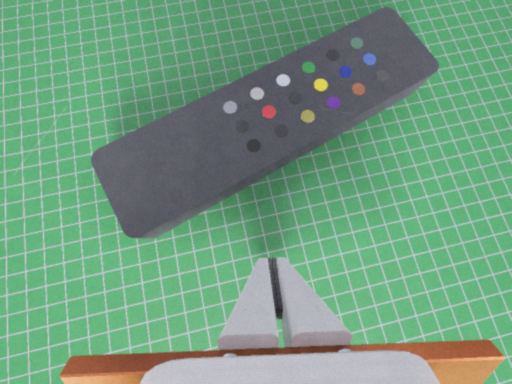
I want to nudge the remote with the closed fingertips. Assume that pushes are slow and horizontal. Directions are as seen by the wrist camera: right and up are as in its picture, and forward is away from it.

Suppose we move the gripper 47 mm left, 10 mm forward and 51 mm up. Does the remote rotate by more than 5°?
Yes.

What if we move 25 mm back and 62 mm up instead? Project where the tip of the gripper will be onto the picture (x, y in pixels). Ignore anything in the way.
(275, 125)

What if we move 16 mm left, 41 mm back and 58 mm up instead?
(232, 126)

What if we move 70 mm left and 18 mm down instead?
(133, 298)

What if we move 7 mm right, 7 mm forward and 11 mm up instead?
(284, 237)
